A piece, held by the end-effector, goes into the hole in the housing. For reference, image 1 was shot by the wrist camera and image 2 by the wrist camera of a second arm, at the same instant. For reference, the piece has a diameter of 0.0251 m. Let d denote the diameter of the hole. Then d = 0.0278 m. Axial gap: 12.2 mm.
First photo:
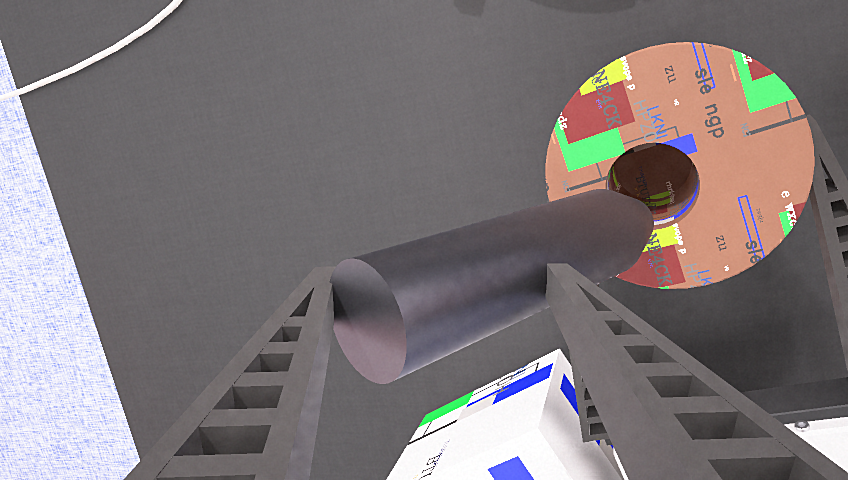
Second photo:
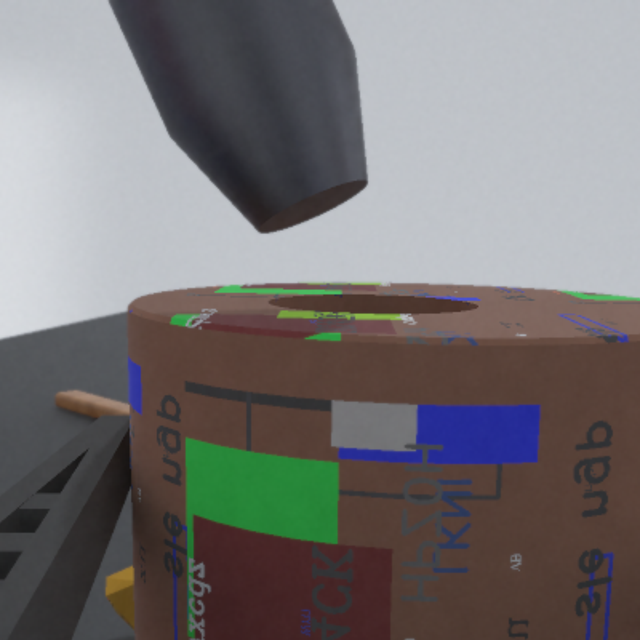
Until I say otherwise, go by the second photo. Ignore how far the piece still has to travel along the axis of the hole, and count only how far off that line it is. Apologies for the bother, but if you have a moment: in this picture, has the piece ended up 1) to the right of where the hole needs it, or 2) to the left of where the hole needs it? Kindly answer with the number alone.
2
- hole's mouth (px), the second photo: [373, 303]
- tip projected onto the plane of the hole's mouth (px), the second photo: [312, 306]
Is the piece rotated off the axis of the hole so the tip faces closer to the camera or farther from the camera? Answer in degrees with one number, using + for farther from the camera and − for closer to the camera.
-10
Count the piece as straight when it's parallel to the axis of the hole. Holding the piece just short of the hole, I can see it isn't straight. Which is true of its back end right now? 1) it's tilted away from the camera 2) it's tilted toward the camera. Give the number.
1
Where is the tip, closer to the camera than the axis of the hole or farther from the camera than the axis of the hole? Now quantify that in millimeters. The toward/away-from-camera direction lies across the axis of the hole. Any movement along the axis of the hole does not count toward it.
closer, 6.3 mm
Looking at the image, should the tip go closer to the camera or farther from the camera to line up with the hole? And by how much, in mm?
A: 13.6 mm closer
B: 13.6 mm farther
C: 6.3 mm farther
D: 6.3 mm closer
C
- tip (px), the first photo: [630, 222]
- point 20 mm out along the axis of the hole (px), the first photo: [650, 200]
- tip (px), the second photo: [313, 207]
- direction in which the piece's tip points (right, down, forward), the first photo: [0.74, -0.21, 0.64]
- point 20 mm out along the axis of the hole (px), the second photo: [376, 147]
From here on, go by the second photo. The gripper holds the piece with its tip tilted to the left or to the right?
The tip is tilted to the right.
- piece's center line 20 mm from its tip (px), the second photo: [246, 58]
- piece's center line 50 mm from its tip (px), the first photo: [526, 260]
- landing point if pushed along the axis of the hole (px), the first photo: [632, 212]
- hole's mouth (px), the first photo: [651, 187]
